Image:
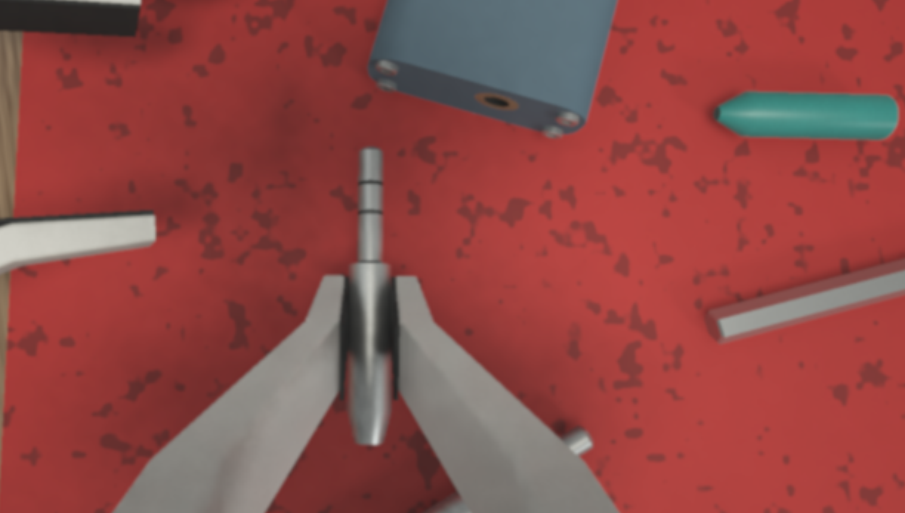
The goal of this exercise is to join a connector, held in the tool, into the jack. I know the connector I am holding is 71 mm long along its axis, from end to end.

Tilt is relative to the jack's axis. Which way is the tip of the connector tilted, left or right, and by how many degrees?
Left, 16.1 degrees
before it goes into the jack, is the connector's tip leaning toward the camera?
no
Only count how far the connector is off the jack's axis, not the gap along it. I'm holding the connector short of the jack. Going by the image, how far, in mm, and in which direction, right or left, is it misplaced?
27.8 mm, left
